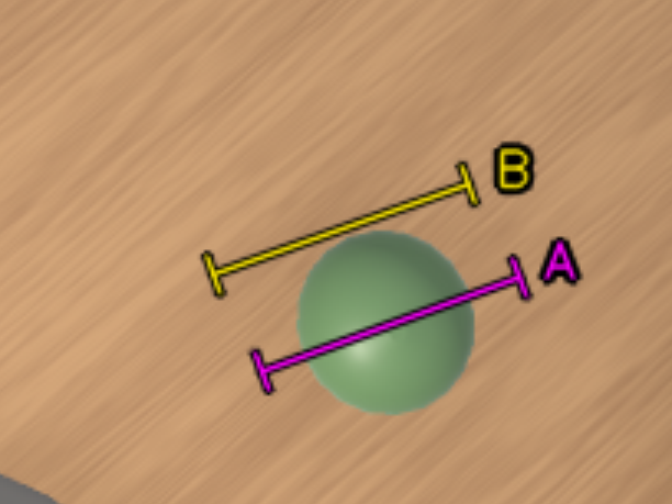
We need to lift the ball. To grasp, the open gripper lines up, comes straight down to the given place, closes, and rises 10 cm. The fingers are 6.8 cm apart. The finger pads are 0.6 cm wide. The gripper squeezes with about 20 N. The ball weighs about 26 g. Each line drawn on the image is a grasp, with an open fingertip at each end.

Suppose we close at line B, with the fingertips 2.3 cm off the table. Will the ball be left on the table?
Yes
